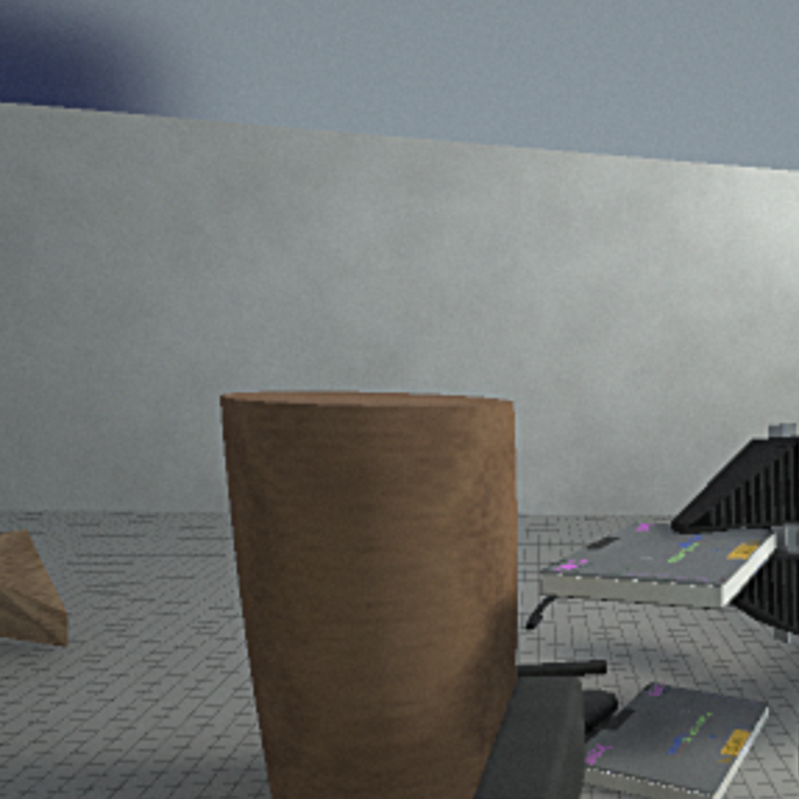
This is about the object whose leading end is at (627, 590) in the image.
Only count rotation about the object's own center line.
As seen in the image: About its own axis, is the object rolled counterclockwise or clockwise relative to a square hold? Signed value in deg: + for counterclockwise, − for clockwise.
-4
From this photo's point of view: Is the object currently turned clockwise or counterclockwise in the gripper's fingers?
Clockwise
